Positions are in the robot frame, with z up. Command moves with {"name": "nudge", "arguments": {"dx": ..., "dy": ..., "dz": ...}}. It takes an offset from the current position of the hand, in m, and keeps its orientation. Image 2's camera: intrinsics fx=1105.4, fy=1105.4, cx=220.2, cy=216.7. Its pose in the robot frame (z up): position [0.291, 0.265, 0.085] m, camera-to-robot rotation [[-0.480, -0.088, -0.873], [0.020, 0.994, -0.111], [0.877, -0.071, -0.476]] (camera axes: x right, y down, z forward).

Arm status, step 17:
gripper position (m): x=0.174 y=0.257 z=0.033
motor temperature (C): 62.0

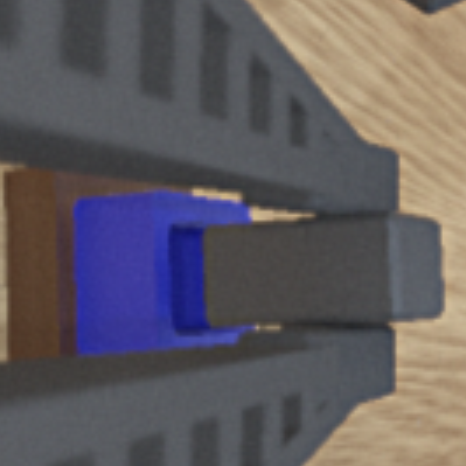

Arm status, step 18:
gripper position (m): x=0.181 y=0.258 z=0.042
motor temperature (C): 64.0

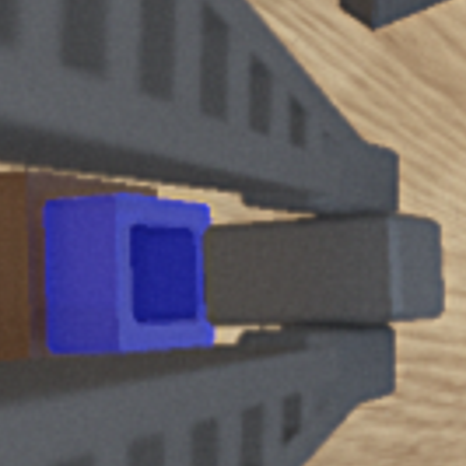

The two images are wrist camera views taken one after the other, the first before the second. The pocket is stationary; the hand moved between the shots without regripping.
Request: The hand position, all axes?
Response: x=0.181 y=0.258 z=0.042

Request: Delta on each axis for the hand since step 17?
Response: x=0.007 y=0.001 z=0.009
